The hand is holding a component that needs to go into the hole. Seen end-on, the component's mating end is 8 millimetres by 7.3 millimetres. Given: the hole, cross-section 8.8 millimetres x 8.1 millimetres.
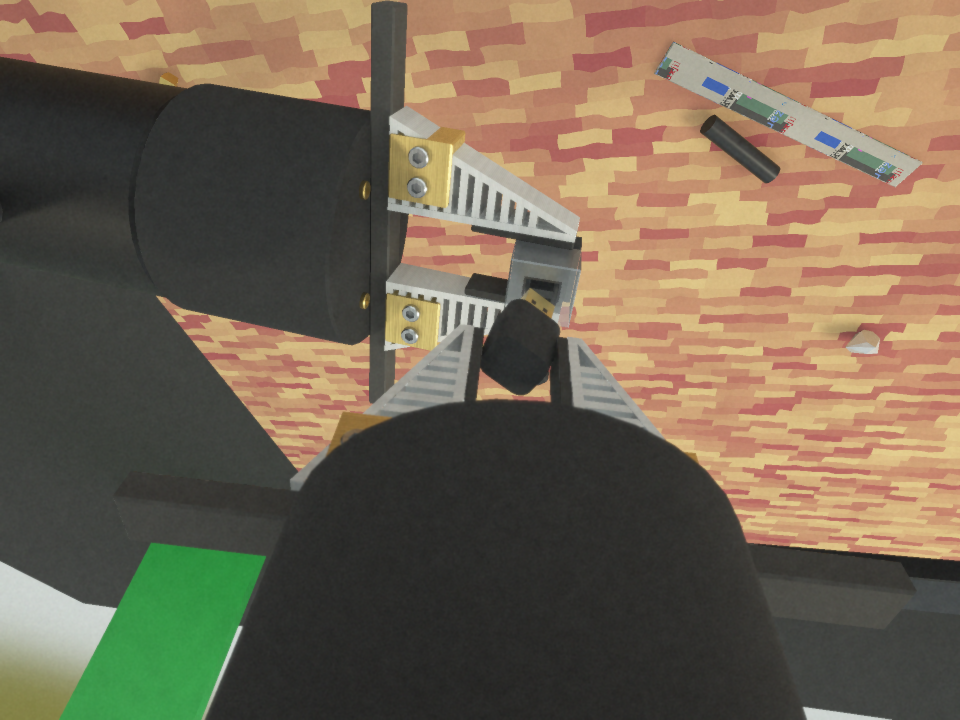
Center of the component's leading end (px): (534, 306)
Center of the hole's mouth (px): (540, 294)
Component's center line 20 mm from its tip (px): (521, 344)
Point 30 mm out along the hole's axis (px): (531, 356)
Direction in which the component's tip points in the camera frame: [0.22, -0.51, 0.83]
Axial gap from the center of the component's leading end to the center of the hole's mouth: 6 mm
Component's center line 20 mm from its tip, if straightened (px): (527, 347)
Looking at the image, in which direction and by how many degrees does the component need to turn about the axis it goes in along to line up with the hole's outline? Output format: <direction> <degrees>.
counterclockwise 28
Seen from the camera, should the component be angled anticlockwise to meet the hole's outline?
Yes
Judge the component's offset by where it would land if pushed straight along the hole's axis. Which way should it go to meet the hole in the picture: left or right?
Right
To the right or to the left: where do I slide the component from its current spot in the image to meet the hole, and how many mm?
To the right, 1 mm
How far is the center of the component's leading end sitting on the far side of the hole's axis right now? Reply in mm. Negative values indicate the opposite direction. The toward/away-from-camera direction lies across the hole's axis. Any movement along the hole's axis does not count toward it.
1
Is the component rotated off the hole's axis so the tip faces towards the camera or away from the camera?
Away
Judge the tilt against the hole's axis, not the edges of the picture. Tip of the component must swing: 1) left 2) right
1
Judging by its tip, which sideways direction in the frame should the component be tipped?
Left
